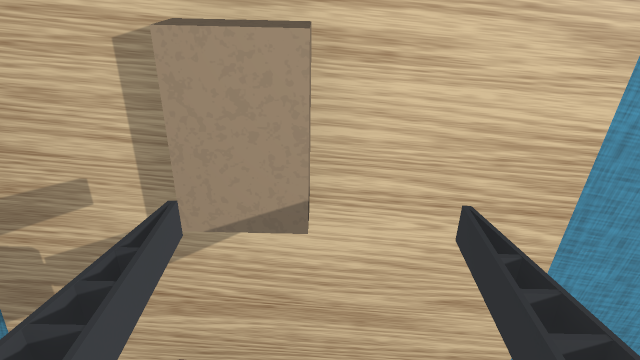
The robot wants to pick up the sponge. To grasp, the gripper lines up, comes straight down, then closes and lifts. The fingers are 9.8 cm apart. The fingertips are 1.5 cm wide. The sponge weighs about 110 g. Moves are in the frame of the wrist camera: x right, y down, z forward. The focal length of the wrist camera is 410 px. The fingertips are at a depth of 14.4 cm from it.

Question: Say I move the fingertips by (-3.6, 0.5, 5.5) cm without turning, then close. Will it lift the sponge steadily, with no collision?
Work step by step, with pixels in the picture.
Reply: Open fingertips: (143, 218) and (345, 222)
Their height above the table: 1.7 cm
Way in: clear.
The fingers overlap it by 0.9 cm from their tips.
Width at the pads: 5.8 cm
Once gripped, the pads press on it head-on.
Weight: about 110 g
Center of mass: (243, 131), 4.3 cm horizontally from the middle of where it's gripped
The pads can hold that.
Answer: Yes.
